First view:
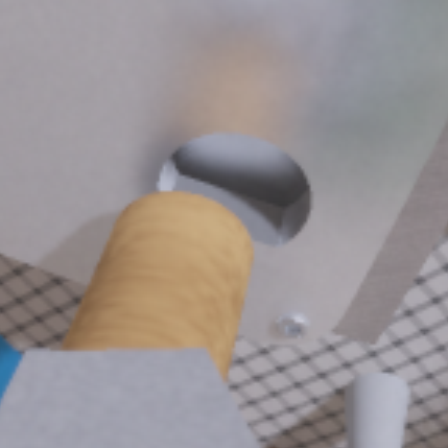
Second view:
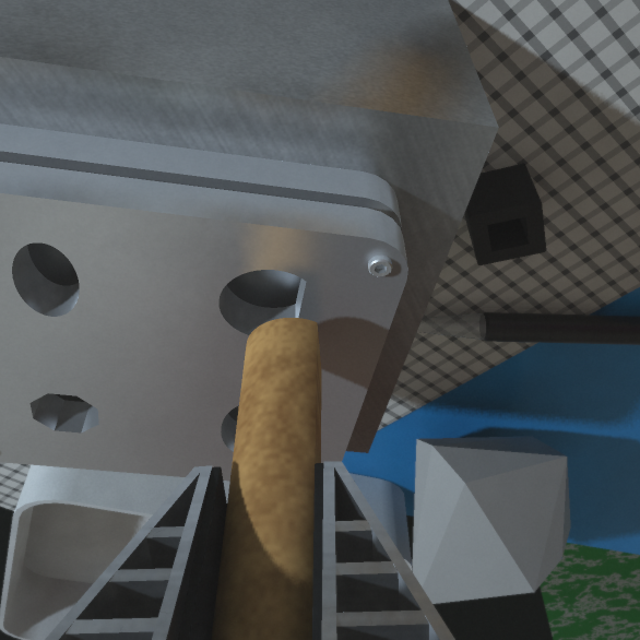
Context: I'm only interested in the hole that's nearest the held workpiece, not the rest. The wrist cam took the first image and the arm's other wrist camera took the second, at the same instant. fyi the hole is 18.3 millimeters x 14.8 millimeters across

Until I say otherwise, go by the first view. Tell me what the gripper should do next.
Turn the held workpiece 13° clockwise, as seen from its back end. Move the held workpiece 4.2 mm right and 4.7 mm towards the camera. Then guide it straight in.
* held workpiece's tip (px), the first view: (182, 248)
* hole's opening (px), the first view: (234, 197)
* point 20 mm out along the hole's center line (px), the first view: (203, 316)
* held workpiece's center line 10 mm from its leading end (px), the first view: (163, 306)
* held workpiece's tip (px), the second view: (292, 348)
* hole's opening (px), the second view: (269, 306)
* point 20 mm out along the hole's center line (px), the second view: (263, 400)
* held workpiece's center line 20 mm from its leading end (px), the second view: (287, 451)
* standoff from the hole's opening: 6.0 mm
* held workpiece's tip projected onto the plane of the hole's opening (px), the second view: (293, 323)
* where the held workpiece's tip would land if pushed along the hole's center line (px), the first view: (192, 216)
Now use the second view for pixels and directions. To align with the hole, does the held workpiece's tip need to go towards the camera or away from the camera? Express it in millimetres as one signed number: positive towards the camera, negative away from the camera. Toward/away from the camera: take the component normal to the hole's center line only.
4.4
